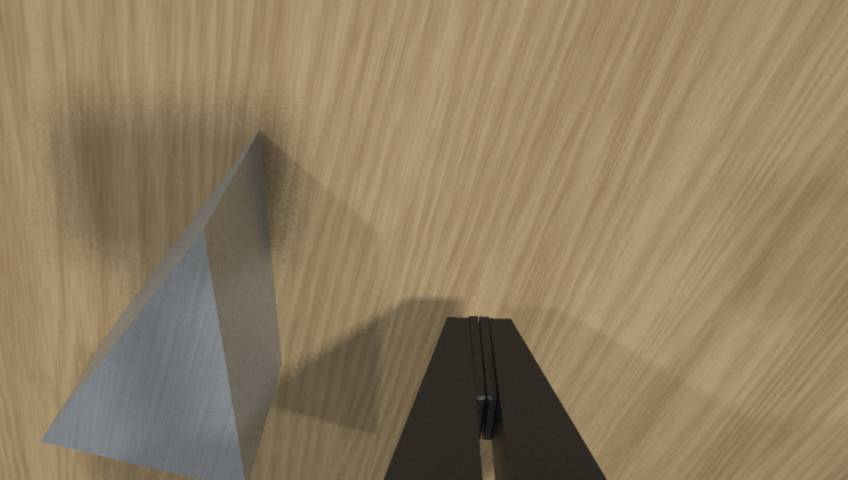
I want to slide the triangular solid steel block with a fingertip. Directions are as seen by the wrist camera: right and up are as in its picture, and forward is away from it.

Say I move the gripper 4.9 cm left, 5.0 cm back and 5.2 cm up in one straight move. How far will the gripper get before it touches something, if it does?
All the way
